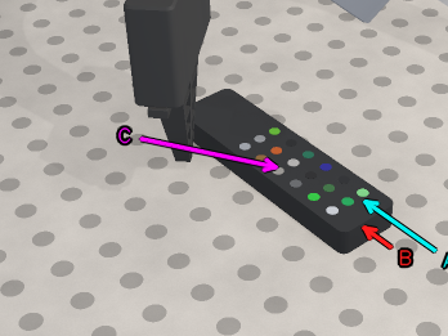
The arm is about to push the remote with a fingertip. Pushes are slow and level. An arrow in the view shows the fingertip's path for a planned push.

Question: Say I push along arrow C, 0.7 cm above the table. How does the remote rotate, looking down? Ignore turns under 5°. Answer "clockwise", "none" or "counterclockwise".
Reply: clockwise
